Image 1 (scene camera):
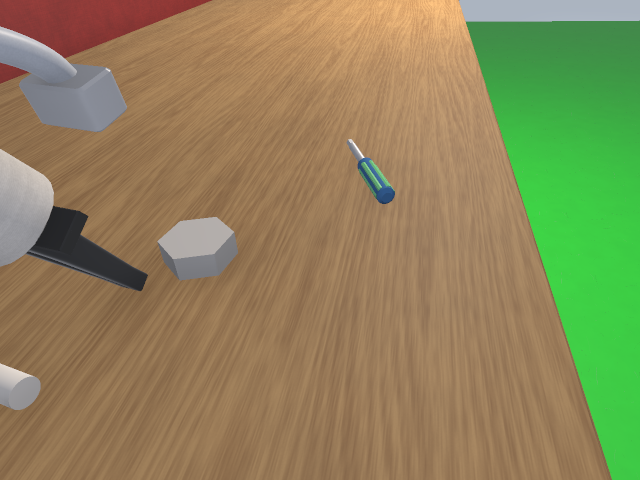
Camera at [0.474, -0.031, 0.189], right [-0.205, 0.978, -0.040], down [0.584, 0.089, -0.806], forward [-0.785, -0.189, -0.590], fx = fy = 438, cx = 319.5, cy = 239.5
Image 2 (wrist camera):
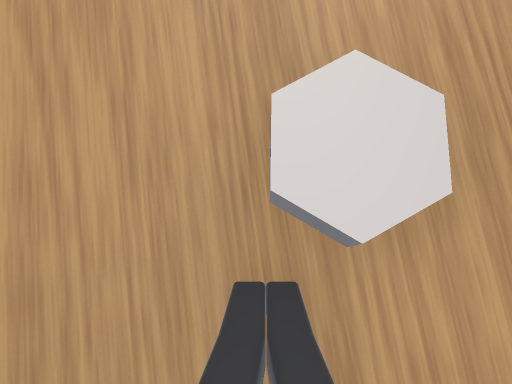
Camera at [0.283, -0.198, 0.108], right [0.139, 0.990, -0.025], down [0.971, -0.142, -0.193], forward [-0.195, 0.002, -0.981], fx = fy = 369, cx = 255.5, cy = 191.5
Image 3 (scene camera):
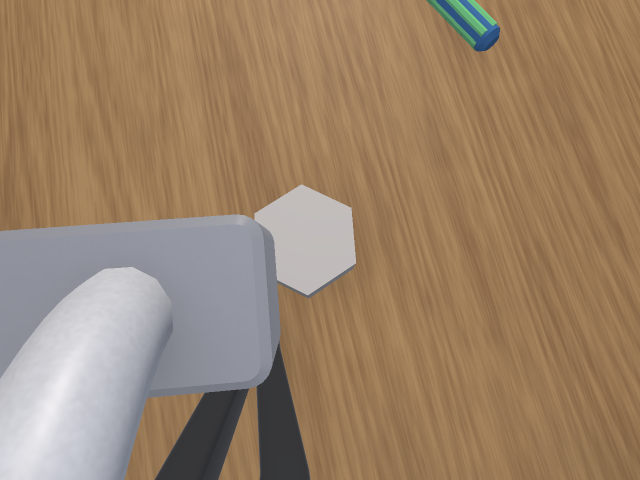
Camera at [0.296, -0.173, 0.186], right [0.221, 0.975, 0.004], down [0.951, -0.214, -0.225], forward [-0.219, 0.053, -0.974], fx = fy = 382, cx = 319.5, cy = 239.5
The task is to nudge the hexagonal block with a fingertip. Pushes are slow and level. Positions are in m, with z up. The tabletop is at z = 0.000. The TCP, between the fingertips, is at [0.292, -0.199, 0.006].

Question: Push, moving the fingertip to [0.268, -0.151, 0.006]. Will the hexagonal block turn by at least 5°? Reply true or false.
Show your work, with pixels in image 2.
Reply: The push goes from [265, 299] to [426, 188].
In image 2, it goes mostly right.
The center of mass is at [350, 152].
The push's line passes below the center of mass.
Pushing right, below the center of mass, turns it counterclockwise.
Answer: true
